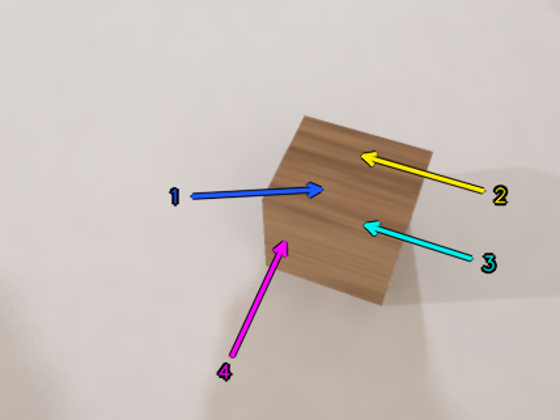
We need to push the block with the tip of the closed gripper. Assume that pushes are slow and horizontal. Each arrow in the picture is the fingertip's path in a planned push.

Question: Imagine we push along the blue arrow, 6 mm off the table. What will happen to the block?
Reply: It slides, and turns clockwise by about 20° (seen from above).
